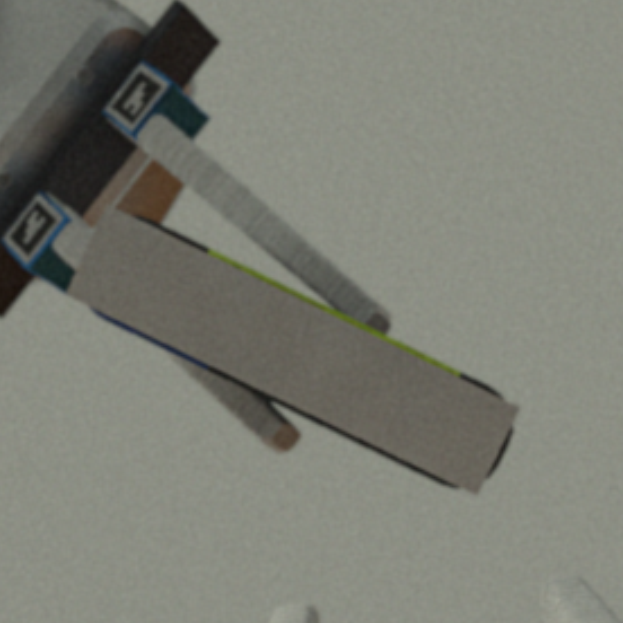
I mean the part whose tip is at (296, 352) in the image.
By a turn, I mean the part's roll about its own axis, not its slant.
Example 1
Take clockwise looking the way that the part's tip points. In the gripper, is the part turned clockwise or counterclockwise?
clockwise
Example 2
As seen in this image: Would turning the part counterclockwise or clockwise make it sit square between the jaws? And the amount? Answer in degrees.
clockwise, 14°
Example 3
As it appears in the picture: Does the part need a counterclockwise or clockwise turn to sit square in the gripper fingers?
clockwise
